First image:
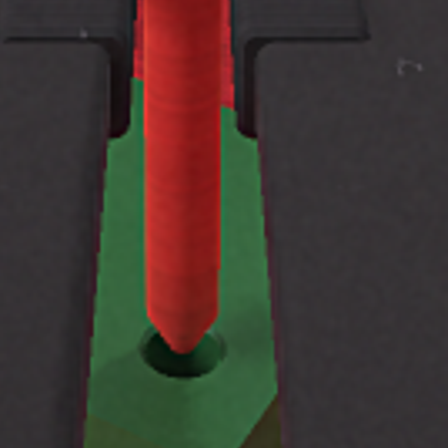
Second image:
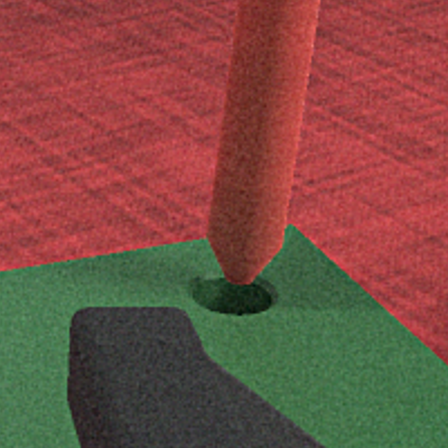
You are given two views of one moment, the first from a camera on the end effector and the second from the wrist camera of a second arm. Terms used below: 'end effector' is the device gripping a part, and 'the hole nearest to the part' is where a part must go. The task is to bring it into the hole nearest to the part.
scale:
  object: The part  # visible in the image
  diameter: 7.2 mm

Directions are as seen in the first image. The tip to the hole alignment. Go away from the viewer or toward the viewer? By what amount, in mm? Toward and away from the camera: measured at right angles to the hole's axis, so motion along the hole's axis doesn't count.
0.9 mm away

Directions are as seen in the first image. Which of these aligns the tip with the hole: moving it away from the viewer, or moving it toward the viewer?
Away

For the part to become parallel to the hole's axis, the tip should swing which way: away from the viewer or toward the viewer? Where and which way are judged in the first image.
Toward

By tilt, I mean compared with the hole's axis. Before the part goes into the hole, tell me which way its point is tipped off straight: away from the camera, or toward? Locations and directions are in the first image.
Away

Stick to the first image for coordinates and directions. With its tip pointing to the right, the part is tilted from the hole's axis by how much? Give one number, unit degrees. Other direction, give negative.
+2

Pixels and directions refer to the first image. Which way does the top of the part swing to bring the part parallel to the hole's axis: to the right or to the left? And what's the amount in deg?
2° right

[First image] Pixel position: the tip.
(182, 343)

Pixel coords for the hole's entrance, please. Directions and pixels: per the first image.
(182, 347)

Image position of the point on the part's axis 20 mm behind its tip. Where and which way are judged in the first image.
(182, 170)

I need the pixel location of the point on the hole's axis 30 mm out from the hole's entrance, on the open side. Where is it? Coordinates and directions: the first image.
(191, 78)

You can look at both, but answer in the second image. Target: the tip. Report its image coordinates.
(238, 278)

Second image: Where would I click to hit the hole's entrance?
(232, 292)

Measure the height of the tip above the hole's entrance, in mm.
1.2

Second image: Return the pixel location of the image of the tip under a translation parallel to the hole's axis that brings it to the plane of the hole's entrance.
(237, 288)

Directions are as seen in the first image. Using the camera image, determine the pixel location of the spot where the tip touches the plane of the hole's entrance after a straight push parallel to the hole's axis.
(182, 353)
